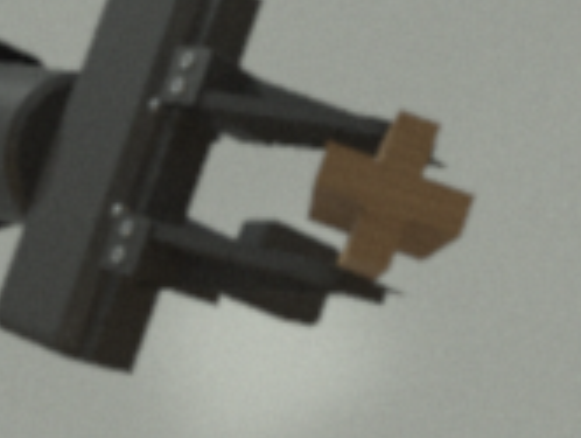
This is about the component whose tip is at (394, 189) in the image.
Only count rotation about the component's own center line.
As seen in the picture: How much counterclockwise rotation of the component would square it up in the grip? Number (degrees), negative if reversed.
1.3
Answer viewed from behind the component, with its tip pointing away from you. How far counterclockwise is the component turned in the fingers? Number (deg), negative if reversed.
1.3
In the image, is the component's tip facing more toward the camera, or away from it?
toward
